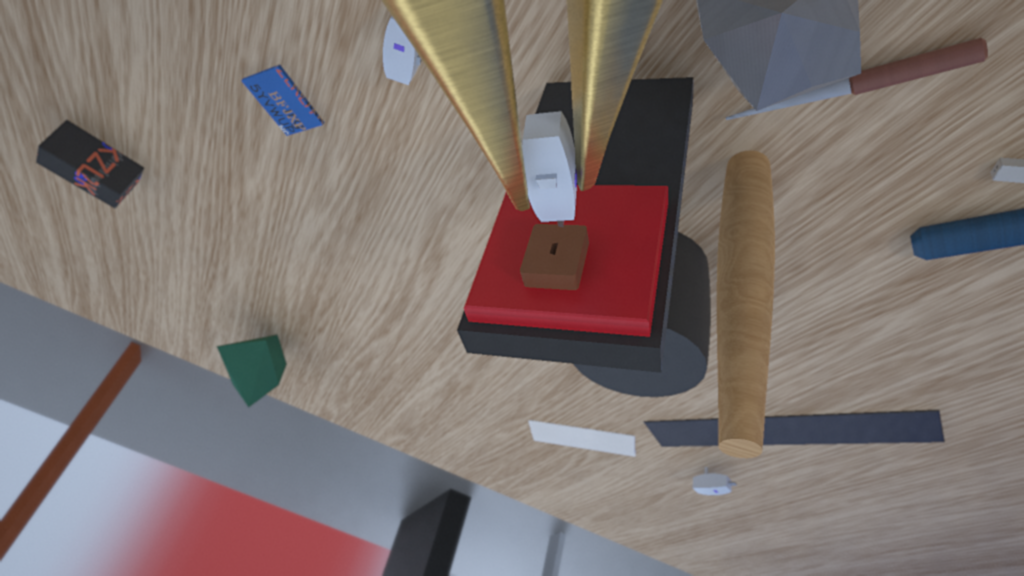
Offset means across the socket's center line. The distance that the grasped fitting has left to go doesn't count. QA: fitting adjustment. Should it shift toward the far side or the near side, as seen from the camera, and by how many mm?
Far side, 0.9 mm
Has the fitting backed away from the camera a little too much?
No
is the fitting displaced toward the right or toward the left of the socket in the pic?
toward the right
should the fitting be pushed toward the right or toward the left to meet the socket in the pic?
toward the left
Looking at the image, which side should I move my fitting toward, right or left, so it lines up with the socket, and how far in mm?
Left, 3.4 mm
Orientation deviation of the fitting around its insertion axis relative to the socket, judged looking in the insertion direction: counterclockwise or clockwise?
counterclockwise
